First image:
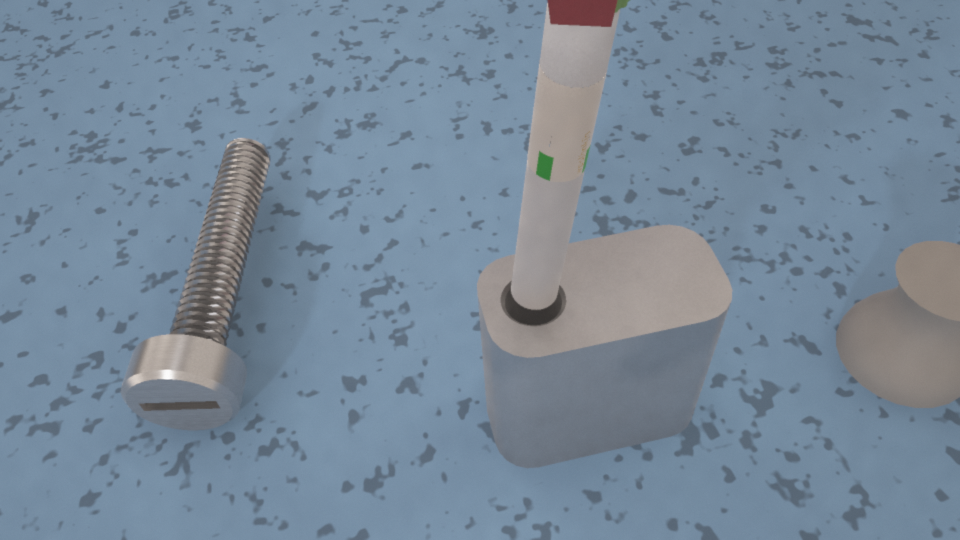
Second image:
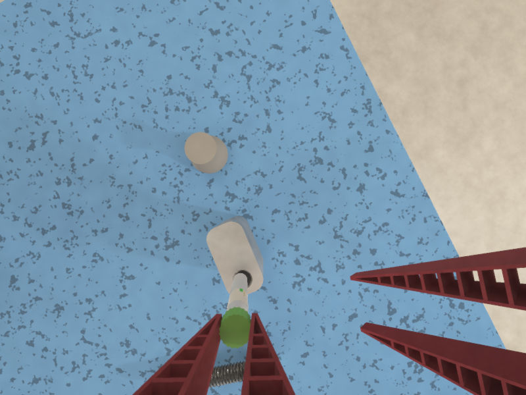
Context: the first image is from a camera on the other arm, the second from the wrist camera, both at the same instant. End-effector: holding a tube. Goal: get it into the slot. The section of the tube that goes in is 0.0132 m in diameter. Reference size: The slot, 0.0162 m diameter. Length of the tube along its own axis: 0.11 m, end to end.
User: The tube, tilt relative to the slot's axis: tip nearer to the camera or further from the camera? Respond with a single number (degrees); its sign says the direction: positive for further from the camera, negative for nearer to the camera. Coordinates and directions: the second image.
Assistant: 6
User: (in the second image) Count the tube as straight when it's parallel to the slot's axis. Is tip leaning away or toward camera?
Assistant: away
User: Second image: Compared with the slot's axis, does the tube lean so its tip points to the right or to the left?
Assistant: Left
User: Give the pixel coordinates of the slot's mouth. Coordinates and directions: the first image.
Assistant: [533, 299]
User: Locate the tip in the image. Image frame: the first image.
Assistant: [533, 291]
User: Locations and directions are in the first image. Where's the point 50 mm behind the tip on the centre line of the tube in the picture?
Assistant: [554, 172]
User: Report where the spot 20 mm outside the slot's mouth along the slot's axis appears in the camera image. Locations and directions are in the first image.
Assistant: [533, 253]
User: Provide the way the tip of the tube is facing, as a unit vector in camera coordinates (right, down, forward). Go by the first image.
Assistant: [-0.04, 0.57, 0.82]
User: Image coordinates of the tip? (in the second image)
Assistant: [240, 280]
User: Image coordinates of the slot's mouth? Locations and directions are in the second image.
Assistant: [242, 279]
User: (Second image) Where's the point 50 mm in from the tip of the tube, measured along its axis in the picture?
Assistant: [238, 295]
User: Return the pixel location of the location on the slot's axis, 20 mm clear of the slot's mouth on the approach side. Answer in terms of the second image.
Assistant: [240, 287]
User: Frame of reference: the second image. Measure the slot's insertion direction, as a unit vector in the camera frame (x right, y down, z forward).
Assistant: [0.00, -0.01, 1.00]
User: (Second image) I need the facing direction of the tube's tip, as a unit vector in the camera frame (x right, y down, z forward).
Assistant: [-0.07, 0.09, 0.99]
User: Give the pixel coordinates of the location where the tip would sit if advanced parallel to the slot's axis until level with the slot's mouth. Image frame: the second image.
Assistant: [240, 279]
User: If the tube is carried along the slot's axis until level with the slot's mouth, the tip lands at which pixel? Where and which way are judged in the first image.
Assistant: [533, 293]
